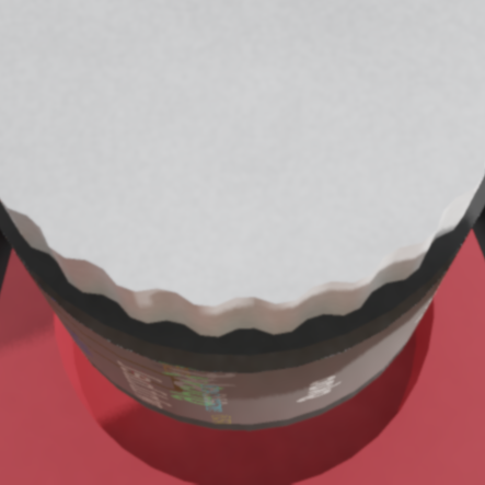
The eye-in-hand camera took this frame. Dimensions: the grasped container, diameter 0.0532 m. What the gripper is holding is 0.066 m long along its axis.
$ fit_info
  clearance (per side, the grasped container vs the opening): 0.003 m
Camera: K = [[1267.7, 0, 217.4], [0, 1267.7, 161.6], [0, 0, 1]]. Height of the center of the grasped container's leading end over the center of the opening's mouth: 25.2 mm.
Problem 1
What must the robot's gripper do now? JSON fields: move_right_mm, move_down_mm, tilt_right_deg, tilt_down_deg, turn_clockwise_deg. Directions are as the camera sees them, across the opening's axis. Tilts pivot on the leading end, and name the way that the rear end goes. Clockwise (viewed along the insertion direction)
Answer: {"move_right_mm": 0.2, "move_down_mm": 2.1, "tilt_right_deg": 0, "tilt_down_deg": 0, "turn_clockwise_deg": 0}
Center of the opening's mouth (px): (242, 294)
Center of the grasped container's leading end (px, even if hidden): (240, 236)
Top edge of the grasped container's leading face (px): (239, 72)
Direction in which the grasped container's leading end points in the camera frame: [0.03, 0.34, 0.94]
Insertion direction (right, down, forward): [0.02, 0.33, 0.94]
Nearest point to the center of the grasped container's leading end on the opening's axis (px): (241, 250)
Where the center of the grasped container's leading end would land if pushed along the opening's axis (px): (241, 281)
